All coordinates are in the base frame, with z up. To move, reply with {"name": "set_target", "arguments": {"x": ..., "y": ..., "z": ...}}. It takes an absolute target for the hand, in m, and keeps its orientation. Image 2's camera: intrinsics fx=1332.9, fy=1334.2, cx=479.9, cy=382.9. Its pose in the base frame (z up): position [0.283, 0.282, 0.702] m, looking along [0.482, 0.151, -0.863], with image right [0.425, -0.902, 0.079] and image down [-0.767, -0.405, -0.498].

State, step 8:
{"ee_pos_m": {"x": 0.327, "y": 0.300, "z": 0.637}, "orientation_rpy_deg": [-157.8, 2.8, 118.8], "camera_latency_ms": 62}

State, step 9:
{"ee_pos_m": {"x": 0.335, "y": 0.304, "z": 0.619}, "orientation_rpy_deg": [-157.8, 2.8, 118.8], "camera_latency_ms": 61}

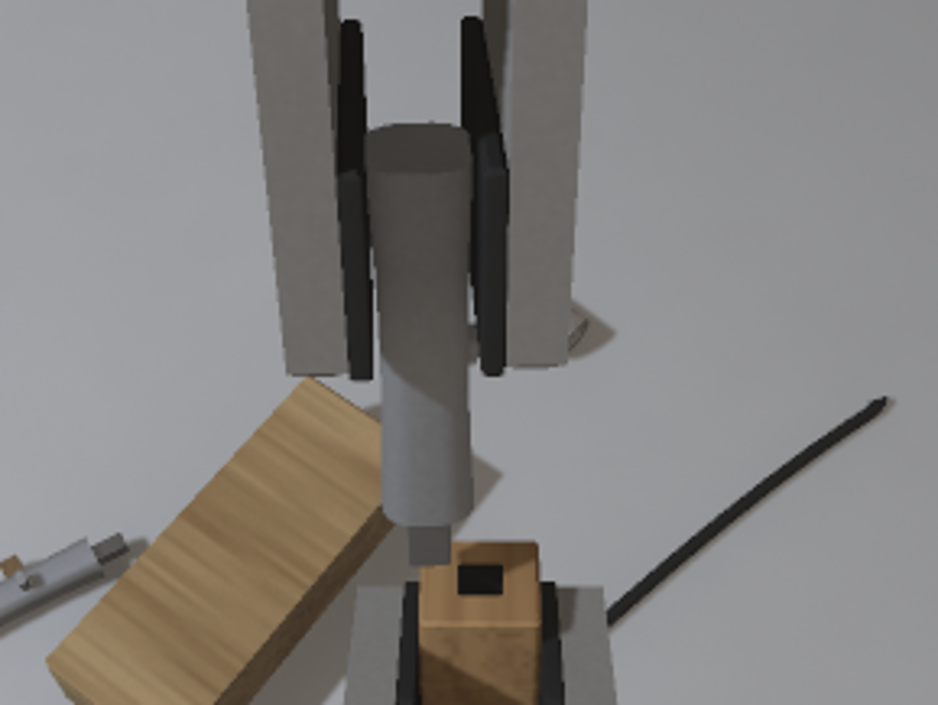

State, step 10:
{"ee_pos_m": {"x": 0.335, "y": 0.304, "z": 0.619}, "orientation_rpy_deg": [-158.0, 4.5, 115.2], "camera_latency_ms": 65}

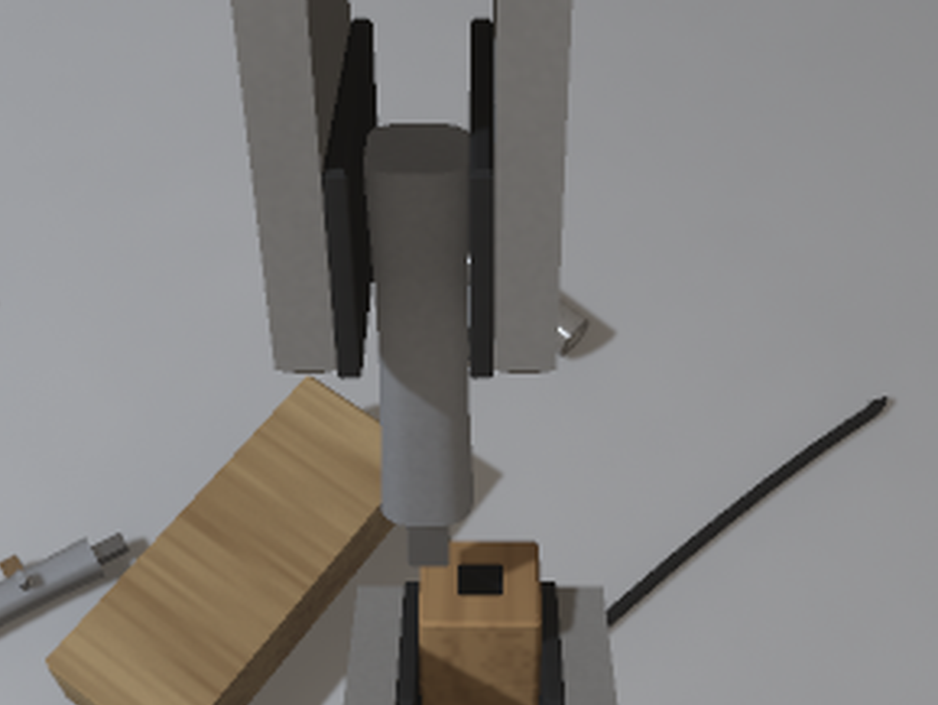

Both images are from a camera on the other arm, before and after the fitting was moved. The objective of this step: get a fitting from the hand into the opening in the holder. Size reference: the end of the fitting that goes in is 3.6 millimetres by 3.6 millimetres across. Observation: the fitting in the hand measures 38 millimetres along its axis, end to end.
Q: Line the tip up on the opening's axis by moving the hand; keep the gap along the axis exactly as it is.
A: {"name": "set_target", "arguments": {"x": 0.337, "y": 0.300, "z": 0.619}}
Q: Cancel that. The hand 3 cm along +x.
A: {"name": "set_target", "arguments": {"x": 0.365, "y": 0.304, "z": 0.619}}
